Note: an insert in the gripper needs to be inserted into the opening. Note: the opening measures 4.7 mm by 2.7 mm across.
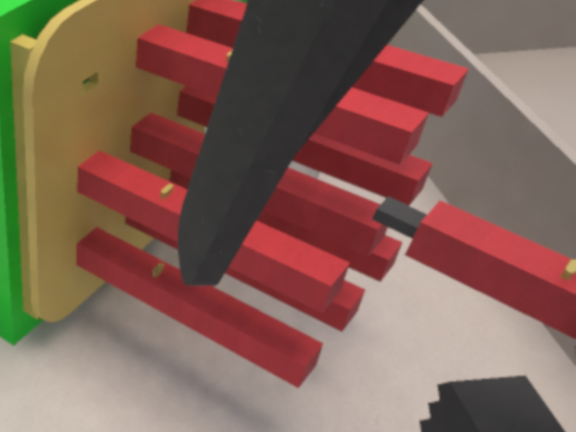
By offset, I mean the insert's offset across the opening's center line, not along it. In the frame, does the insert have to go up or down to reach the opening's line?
It has to go up in the frame.

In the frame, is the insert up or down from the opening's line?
It's down from the line in the frame.

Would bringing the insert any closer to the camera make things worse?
No

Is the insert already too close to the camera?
No

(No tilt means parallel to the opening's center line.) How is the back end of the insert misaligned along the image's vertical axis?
Tilted down

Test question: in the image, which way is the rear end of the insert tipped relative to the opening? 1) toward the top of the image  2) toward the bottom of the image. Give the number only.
2
